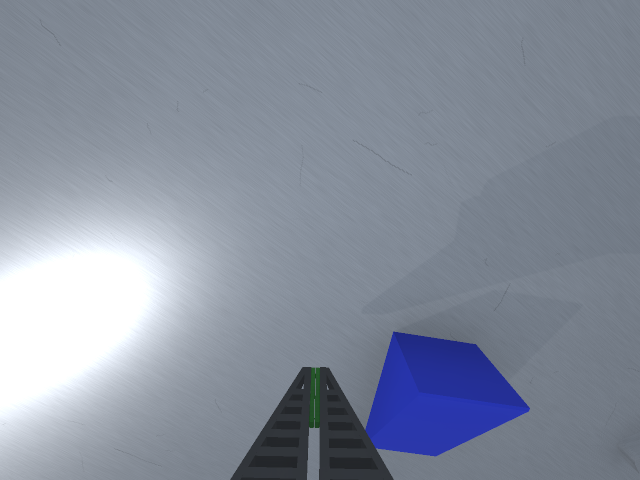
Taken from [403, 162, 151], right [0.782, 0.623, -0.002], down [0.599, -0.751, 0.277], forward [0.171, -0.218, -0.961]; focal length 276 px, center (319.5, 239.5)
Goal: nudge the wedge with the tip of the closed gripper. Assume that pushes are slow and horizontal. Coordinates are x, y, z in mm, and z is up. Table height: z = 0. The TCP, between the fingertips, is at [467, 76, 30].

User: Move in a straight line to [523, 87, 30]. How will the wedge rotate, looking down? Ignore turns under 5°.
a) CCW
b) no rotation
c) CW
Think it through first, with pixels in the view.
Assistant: The push goes from [315, 370] to [405, 409].
In the view, it goes mostly right.
The center of mass is at [430, 400]. Projected to the push's height, it's at [439, 420].
The push's line passes through the center of mass.
Pushing right, through the center of mass, slides it with almost no turn.
Answer: b

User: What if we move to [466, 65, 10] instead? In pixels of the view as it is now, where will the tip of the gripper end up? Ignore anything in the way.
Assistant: [302, 358]

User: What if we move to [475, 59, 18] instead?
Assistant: [308, 381]
